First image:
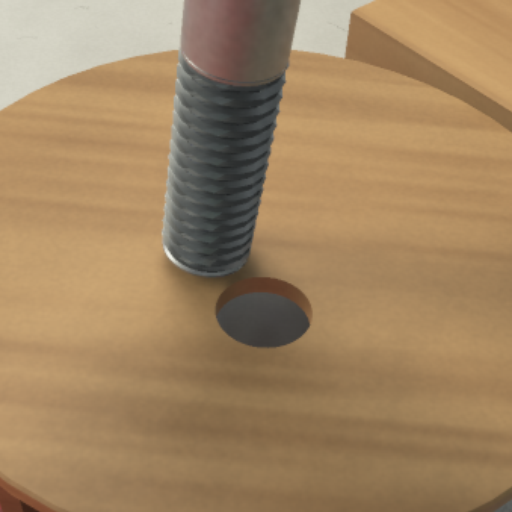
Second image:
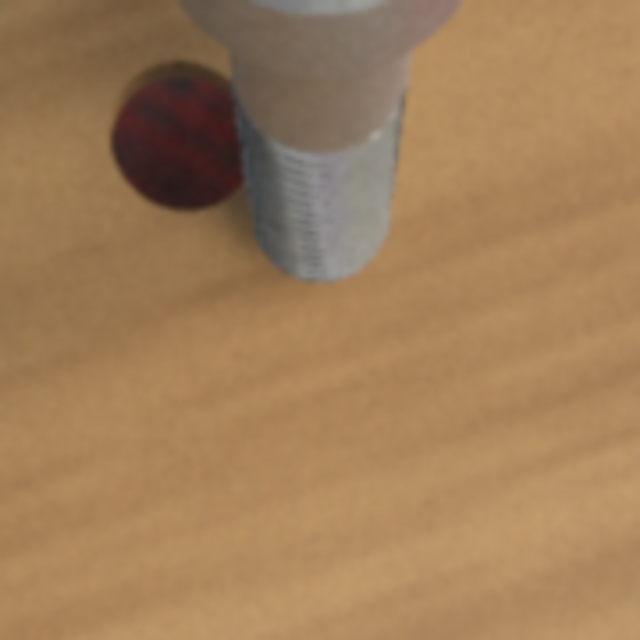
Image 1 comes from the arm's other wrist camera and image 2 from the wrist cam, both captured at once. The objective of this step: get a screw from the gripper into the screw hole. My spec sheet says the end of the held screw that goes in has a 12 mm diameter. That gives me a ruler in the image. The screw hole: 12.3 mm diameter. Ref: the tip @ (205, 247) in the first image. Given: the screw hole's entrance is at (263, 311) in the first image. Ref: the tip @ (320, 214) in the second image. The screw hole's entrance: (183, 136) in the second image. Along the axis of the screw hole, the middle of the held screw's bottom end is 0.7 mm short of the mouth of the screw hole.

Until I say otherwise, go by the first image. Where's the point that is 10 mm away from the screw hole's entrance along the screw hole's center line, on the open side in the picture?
(268, 250)
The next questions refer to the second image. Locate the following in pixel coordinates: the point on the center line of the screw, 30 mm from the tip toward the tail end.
(320, 48)
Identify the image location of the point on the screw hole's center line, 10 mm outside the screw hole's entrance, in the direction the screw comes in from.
(185, 80)
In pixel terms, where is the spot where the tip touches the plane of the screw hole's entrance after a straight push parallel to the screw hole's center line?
(319, 217)
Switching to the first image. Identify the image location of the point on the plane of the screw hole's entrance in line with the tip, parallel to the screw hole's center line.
(205, 252)
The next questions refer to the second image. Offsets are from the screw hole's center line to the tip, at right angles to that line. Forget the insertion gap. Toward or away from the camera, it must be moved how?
Away from the camera
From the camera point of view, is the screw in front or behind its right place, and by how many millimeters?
In front, 4.4 mm
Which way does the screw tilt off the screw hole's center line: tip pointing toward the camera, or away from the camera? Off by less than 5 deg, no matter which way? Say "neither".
neither
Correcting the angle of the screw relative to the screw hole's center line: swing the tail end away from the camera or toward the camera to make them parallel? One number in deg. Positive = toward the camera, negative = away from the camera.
-2.4
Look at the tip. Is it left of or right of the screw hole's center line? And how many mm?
right, 12.2 mm
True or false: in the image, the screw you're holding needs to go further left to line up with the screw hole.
True
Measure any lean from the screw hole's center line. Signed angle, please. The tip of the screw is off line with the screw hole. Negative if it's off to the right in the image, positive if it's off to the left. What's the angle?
-5.7°
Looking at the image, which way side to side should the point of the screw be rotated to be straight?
Left
